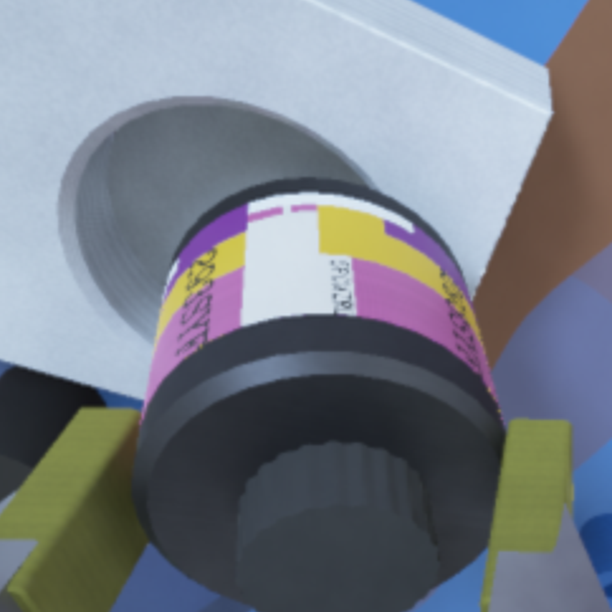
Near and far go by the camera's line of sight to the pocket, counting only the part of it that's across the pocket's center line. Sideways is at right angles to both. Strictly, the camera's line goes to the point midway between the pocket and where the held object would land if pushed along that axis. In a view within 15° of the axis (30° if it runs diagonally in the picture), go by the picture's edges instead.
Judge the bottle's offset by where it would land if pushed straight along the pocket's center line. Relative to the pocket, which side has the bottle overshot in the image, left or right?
Right

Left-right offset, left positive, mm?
-15.0 mm

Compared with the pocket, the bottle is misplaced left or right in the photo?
Right

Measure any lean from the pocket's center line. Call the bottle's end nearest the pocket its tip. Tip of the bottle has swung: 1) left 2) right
1
